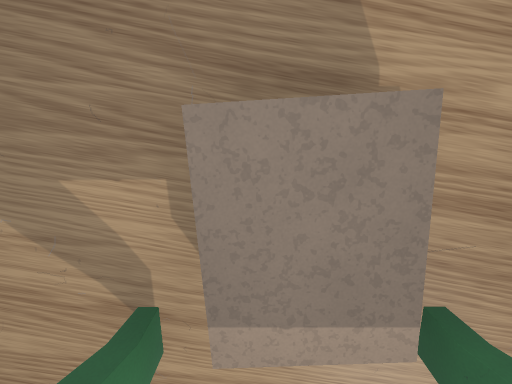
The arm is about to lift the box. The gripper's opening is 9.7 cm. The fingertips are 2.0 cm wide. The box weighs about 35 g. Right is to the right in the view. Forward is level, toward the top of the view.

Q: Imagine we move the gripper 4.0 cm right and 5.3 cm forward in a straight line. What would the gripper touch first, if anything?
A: The box
